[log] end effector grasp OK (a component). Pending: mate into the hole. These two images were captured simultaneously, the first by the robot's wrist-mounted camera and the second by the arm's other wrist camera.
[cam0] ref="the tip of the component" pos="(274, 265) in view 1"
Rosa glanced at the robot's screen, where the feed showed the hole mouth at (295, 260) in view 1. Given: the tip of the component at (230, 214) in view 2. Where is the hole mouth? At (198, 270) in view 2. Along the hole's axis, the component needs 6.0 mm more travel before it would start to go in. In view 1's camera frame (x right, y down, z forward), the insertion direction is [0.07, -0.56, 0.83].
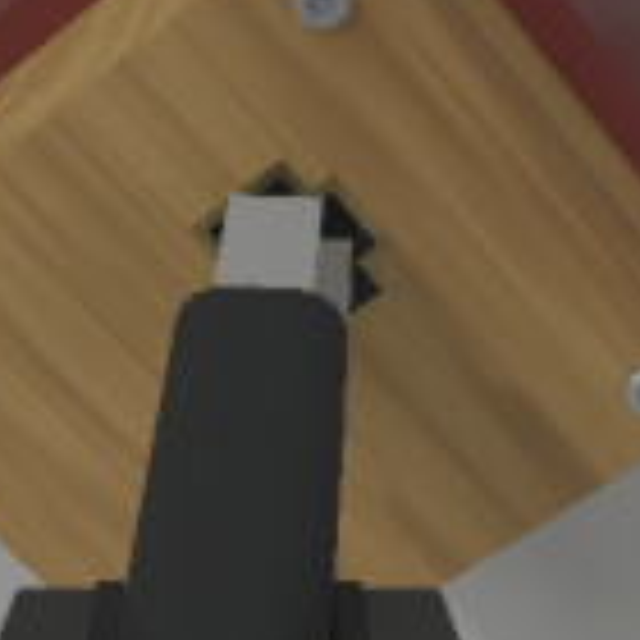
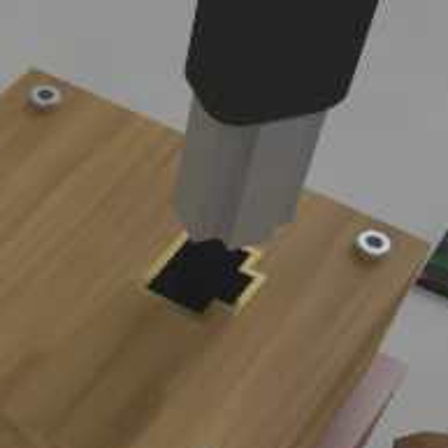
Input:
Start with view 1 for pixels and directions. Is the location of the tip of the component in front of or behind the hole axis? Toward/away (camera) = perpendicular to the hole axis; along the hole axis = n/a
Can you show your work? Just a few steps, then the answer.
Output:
View 1: tip at (274, 265), hole at (295, 260)
View 2: tip at (230, 214), hole at (198, 270)
Let g be the gap along the axis, d the offset away from view 1's camera, and s the offset to the right in view 1
s ≈ -1.5 mm
In view 1 it looks 0.5 mm out along the axis: 0.46 g + 0.89 d + 0.01 s = 0.5
In view 2 it looks 6.3 mm out along the axis: 0.77 g - 0.3 d - 0.56 s = 6.3
Solving: g = 6.1 mm, d = -2.6 mm
Final answer: in front
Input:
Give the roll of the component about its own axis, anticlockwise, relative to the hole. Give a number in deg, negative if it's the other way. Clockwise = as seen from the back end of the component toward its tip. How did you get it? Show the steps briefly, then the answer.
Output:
Across its tip, its midline runs from (214, 263) to (335, 267)
Matched to the hole, that would run from (229, 297) to (321, 232)
So it's rolled about 40° clockwise
Final answer: -40
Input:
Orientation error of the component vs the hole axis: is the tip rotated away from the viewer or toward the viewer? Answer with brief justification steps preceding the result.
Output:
Tip at (274, 265)
30 mm back along its center line: (244, 510)
If it were straight, that would be at (251, 494)
The difference has a component of 16.6 px away from the viewer
At about 13.46 px/mm, that's 16.6 / 13.46 = 1.2 mm
Its back end leans asin(1.2 / 30) = 2° that way, so its tip points toward the viewer
Final answer: toward
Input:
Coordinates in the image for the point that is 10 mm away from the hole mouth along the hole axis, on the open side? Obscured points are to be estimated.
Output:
(289, 325)
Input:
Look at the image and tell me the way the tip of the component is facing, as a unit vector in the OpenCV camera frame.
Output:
[0.08, -0.59, 0.80]
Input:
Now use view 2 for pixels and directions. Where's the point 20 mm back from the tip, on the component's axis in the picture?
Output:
(277, 34)
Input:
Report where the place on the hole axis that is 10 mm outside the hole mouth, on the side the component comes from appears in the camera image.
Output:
(220, 195)
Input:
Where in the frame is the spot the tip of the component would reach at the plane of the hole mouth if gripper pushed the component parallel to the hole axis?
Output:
(216, 259)
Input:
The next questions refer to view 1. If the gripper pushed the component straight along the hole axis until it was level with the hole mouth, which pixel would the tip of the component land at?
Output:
(278, 228)
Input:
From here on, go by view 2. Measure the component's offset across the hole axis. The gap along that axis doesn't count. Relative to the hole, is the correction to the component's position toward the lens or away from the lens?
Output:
Toward the lens
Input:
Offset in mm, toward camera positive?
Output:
-2.6 mm
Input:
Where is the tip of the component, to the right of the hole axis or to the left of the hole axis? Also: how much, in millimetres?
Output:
right, 1.6 mm
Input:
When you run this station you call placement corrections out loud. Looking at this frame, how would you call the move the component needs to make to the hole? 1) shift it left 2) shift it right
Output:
1
